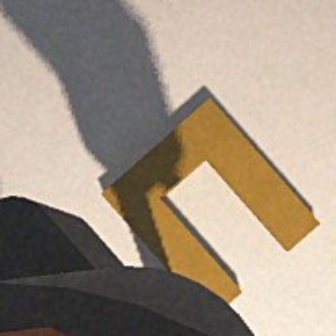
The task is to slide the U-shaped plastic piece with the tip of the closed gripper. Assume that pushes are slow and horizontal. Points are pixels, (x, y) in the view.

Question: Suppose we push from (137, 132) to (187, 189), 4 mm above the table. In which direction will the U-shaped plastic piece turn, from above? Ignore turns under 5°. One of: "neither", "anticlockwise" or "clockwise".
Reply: neither
